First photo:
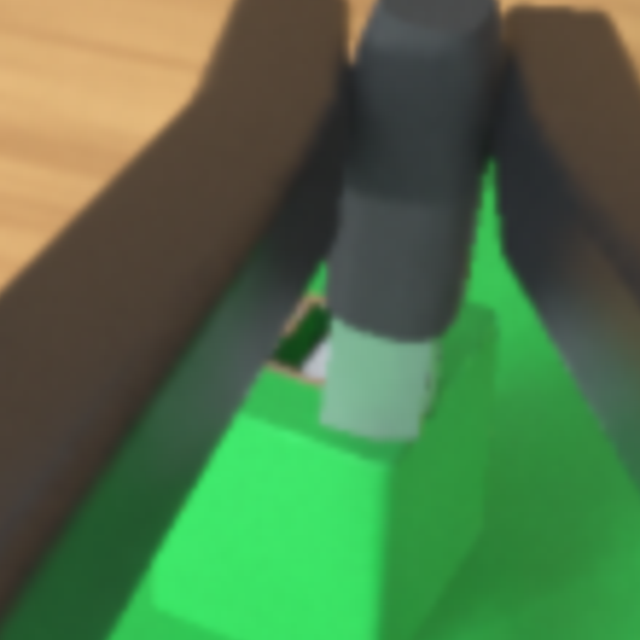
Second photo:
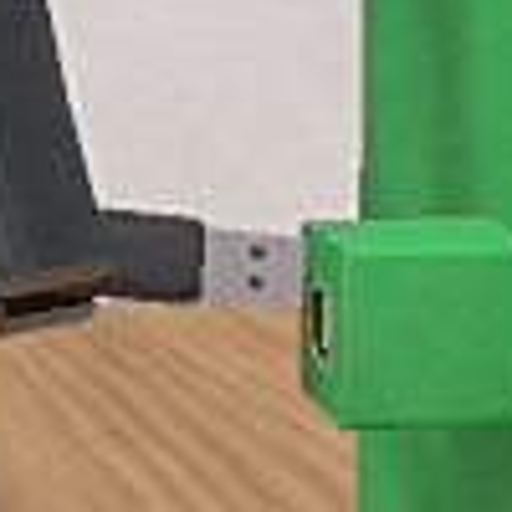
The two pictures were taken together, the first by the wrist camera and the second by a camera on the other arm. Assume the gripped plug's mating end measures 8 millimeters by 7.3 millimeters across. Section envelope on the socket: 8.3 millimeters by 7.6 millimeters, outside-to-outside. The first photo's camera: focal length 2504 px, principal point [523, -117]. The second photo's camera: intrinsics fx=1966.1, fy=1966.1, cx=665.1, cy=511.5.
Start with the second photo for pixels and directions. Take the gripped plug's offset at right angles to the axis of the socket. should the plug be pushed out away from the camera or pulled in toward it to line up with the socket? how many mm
pulled in toward the camera, 5.6 mm
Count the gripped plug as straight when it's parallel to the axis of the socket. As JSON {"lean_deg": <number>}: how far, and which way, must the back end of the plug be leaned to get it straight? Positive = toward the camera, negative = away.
{"lean_deg": 4.6}
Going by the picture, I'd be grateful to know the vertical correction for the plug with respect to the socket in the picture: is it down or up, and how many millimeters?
Down, 6.0 mm
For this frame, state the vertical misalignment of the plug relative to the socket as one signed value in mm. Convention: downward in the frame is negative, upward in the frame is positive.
+6.0 mm
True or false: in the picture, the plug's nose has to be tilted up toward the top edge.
True
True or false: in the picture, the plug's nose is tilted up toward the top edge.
False
